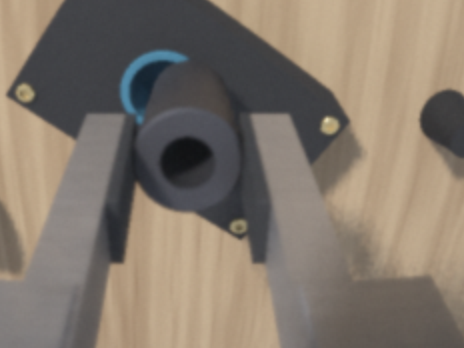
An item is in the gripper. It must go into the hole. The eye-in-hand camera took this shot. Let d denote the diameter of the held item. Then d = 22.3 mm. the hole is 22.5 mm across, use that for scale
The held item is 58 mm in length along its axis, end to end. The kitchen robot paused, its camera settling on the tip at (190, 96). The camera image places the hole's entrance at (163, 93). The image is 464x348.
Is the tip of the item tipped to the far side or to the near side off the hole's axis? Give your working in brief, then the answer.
Tip at (190, 96)
50 mm back along its center line: (187, 151)
If it were straight, that would be at (190, 184)
The difference has a component of 31.7 px to the near side
At about 4.09 px/mm, that's 31.7 / 4.09 = 7.8 mm
Its rear end leans asin(7.8 / 50) = 9° that way, so its tip points to the far side
=> Far side
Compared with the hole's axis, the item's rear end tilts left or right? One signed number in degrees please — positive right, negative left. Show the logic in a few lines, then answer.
Tip at (190, 96)
50 mm back along its center line: (187, 151)
If it were straight, that would be at (190, 184)
The difference has a component of 4.9 px left
At about 4.69 px/mm, that's 4.9 / 4.69 = 1.0 mm
Its rear end leans asin(1.0 / 50) = 1° that way, so its tip points right
=> -1
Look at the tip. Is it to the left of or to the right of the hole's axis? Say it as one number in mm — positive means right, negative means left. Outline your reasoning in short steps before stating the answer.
Tip at (190, 96), hole at (163, 93)
Gap along the axis ≈ 13.2 mm
Pushed straight in, it lands at (189, 81)
Its miss has a component of 25.9 px right
Scale that way ≈ 3.12 px/mm
Offset = 25.9 / 3.12 = 8.3 mm
=> 8.3
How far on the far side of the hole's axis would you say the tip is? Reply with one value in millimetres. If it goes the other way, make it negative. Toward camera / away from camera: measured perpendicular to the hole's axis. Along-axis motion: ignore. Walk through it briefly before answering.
Tip at (190, 96), hole at (163, 93)
Gap along the axis ≈ 13.2 mm
Pushed straight in, it lands at (189, 81)
Its miss has a component of 13.1 px to the near side
Scale that way ≈ 2.91 px/mm
Offset = 13.1 / 2.91 = 4.5 mm
=> -4.5
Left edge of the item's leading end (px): (152, 94)
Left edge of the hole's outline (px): (128, 91)
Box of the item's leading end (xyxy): [152, 60, 227, 132]
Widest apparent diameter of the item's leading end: 75 px
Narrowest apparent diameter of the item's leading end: 72 px
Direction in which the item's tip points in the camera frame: [0.01, -0.27, 0.96]
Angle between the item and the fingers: 9°
